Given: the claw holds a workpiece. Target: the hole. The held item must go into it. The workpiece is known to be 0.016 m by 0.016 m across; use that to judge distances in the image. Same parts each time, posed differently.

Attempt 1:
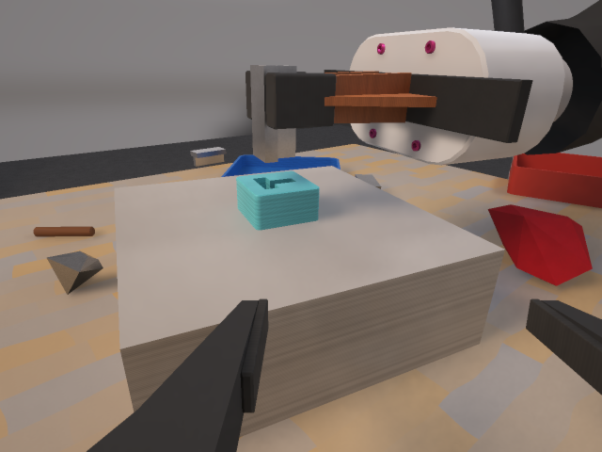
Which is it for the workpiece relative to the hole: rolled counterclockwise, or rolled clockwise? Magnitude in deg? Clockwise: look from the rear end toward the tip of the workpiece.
0°
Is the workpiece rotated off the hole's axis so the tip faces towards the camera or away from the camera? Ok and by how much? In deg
0°
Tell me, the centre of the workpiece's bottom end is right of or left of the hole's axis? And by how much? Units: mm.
0.0 mm
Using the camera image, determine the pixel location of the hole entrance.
[276, 181]
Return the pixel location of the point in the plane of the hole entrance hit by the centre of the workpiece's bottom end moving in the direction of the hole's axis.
[276, 181]
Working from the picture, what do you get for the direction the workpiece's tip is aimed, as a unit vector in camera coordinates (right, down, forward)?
[-0.02, 0.92, 0.40]

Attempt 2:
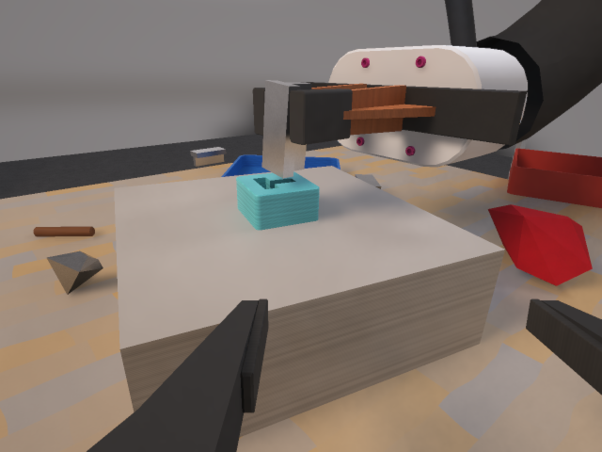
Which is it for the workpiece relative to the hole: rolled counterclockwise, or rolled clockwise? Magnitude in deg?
counterclockwise, 13°
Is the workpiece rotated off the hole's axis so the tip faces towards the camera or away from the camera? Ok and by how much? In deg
away, 4°
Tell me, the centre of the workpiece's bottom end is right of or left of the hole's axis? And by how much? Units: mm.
right, 4.6 mm
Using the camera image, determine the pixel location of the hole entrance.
[276, 181]
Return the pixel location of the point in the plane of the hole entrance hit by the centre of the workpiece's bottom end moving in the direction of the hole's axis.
[286, 180]
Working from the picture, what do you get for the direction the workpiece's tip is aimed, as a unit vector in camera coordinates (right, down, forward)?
[-0.09, 0.89, 0.45]

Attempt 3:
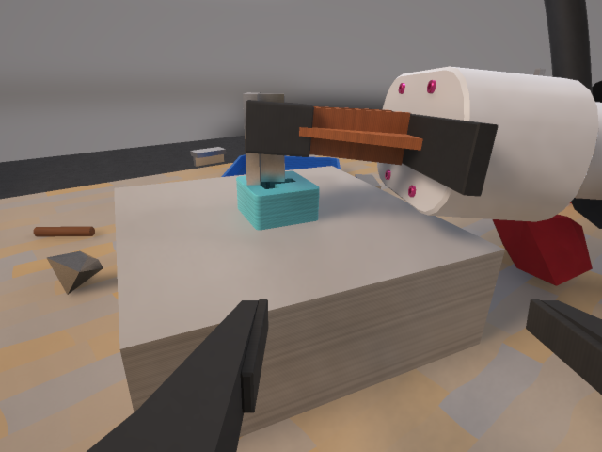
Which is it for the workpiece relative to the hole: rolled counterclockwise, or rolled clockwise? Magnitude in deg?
clockwise, 24°
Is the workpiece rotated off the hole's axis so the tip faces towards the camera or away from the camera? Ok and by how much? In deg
towards, 2°
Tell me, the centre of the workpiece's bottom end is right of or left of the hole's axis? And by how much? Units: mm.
left, 4.3 mm
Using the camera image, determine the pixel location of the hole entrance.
[276, 181]
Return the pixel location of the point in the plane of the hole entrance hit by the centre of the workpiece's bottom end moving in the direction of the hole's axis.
[266, 181]
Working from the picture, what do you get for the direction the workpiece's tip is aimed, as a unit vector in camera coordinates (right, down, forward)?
[-0.01, 0.93, 0.37]

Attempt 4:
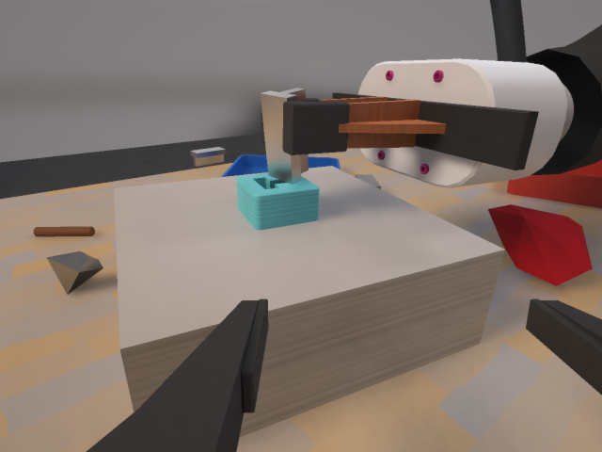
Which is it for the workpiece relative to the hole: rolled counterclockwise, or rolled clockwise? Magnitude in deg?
counterclockwise, 20°
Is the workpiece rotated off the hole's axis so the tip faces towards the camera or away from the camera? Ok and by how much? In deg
away, 7°
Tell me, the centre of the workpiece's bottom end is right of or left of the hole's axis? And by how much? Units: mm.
right, 7.4 mm
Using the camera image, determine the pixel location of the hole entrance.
[276, 181]
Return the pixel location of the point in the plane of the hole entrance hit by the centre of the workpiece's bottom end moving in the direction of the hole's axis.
[292, 177]
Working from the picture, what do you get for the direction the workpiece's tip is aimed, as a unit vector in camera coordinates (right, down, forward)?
[0.05, 0.86, 0.52]
